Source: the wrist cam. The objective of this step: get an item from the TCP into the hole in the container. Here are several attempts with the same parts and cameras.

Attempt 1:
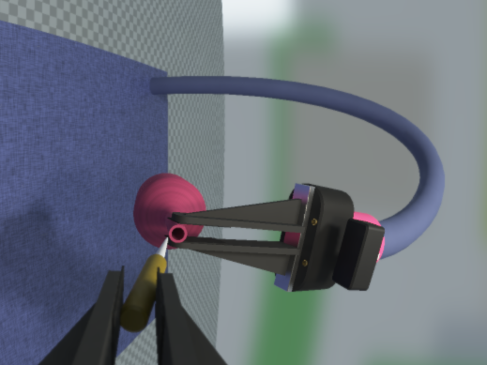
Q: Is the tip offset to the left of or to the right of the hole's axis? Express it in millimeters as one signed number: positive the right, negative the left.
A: -7.9
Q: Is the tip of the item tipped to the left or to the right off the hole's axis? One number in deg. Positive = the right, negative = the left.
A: 8
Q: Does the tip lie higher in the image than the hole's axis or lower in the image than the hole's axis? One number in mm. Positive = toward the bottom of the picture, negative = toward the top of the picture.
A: -1.4

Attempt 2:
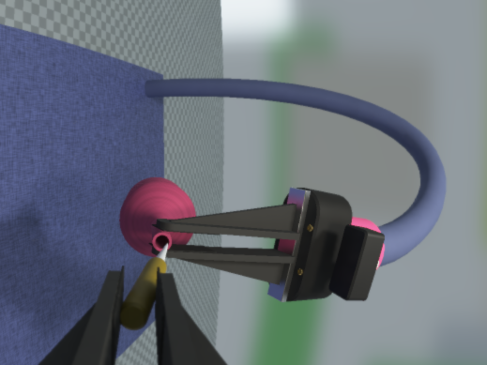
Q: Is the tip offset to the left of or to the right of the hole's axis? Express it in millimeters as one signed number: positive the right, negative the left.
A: 2.7
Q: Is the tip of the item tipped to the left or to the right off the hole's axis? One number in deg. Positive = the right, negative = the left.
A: 8
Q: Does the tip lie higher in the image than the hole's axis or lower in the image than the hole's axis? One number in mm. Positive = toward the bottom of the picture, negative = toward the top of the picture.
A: 0.6

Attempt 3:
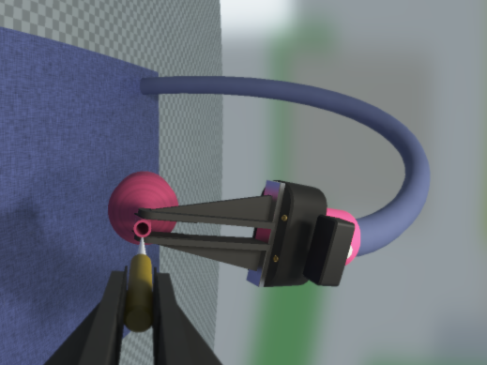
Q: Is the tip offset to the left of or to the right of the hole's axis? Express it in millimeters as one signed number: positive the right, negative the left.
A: 0.0
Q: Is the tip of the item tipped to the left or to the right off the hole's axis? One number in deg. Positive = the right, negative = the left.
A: 0
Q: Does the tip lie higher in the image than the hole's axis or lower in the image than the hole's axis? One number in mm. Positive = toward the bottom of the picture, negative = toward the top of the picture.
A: 0.0

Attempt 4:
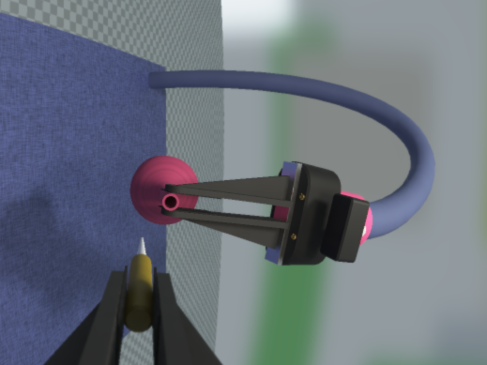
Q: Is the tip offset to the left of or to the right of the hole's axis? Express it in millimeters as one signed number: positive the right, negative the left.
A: -18.7
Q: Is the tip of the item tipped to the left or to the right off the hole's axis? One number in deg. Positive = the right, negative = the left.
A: 0
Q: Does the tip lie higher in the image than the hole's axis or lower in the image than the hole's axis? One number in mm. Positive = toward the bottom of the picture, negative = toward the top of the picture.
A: 16.0

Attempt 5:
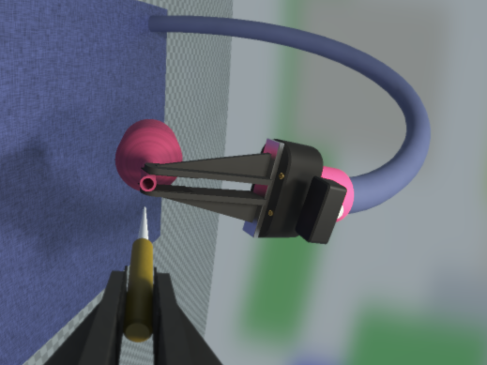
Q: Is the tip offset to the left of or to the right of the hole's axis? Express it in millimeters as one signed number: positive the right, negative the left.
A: -1.3
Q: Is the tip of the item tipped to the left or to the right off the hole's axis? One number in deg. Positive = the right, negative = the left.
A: 0
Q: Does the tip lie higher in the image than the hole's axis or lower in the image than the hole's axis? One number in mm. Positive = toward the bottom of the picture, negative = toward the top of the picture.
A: -1.2

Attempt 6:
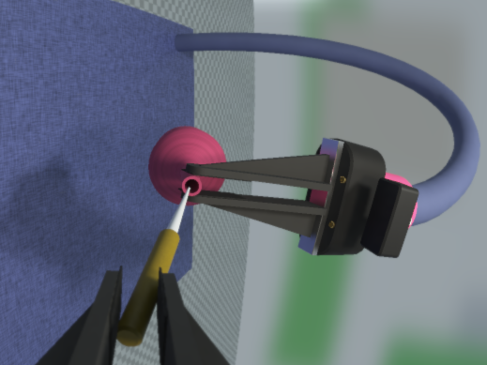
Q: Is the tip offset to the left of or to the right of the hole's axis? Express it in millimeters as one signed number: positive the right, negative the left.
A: -1.9
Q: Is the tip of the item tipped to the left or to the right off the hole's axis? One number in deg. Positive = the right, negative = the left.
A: 11
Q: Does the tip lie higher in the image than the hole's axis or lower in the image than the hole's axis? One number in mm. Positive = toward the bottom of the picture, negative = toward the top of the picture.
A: -0.3
